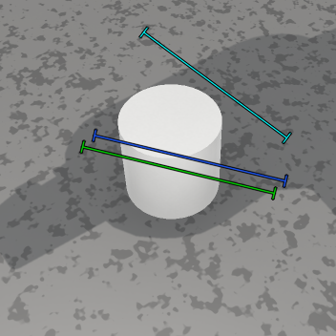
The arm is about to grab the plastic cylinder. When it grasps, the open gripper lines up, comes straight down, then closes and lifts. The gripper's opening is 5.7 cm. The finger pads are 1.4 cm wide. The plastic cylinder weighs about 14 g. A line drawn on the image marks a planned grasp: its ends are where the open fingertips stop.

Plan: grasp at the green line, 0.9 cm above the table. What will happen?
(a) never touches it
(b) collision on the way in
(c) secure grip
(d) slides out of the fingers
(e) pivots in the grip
c
